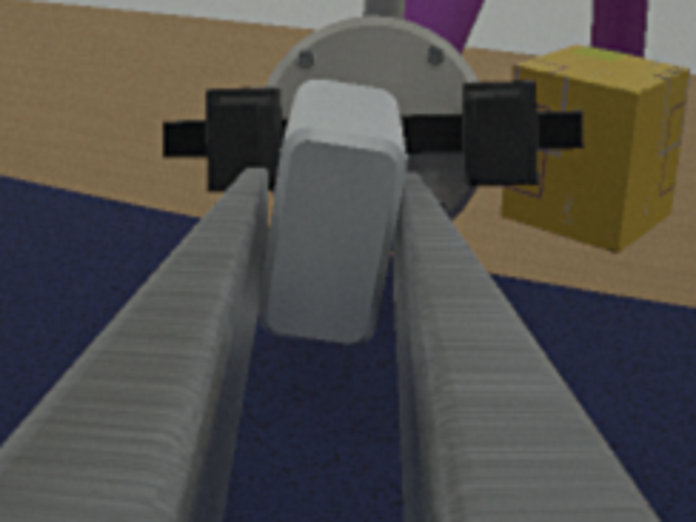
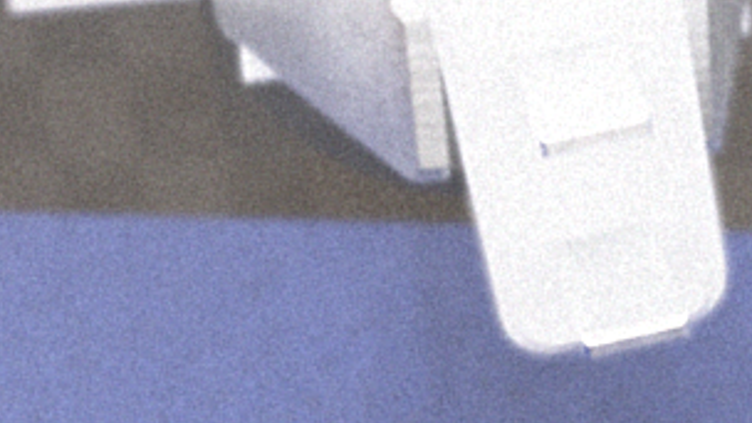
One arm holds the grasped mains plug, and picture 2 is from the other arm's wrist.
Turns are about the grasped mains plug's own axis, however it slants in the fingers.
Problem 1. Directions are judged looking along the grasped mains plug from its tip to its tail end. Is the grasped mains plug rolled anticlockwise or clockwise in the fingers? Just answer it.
Anticlockwise
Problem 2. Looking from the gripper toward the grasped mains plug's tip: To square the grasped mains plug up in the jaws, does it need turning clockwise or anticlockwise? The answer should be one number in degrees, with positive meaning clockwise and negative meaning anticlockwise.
-8
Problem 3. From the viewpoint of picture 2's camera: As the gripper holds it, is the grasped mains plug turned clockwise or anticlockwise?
Anticlockwise
